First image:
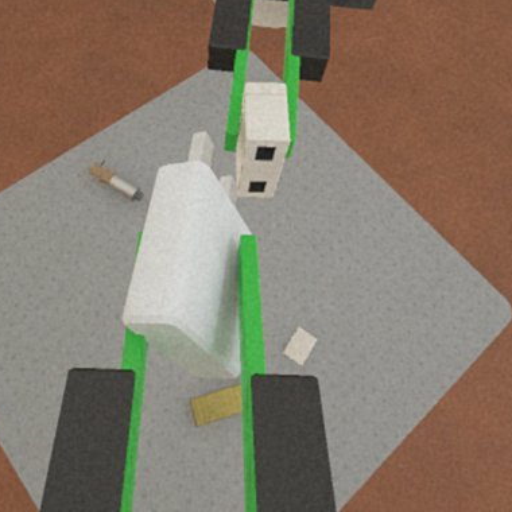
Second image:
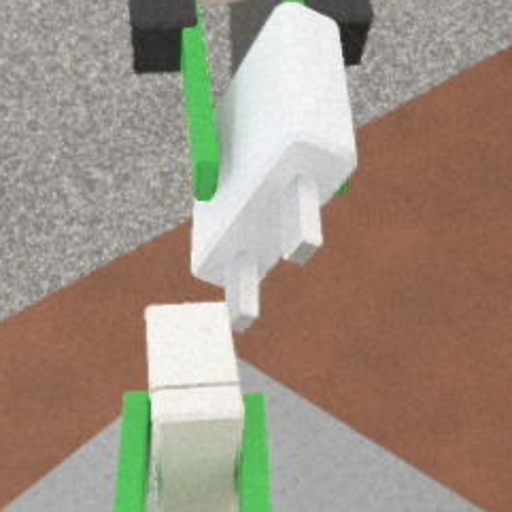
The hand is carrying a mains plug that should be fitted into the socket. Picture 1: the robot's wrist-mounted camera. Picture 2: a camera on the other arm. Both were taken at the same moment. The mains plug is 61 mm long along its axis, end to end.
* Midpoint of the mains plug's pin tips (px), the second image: (270, 290)
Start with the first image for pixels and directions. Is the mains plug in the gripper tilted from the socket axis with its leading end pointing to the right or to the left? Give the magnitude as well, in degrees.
Right, 7°
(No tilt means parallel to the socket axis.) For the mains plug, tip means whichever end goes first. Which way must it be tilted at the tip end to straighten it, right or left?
left
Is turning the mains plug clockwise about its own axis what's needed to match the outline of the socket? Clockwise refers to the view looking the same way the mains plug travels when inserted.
Yes
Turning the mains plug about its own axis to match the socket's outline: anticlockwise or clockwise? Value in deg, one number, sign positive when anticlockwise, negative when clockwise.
-25
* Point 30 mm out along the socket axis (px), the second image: (173, 264)
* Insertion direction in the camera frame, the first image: [0.03, -0.87, 0.49]
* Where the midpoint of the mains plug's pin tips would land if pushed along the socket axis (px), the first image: (217, 145)
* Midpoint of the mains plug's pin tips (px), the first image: (217, 160)
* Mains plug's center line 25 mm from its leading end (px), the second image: (266, 195)
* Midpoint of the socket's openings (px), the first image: (260, 171)
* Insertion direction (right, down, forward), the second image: [0.10, 0.74, -0.67]
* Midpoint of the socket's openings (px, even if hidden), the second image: (185, 372)
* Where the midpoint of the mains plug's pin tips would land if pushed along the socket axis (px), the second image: (275, 313)
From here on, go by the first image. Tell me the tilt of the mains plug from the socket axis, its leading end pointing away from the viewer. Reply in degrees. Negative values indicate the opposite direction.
5
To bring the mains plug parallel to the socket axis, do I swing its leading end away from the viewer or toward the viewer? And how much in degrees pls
Toward, 5°
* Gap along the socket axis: 6 mm
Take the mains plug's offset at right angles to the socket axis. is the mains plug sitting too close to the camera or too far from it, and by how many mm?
too close to the camera, 16 mm
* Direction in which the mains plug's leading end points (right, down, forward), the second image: [-0.03, 0.79, -0.61]
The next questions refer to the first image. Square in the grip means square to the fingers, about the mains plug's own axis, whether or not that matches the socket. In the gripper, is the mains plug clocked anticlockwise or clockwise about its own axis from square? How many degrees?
Anticlockwise, 24°
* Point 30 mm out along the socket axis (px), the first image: (264, 252)
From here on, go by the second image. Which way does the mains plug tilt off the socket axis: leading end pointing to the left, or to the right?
Left
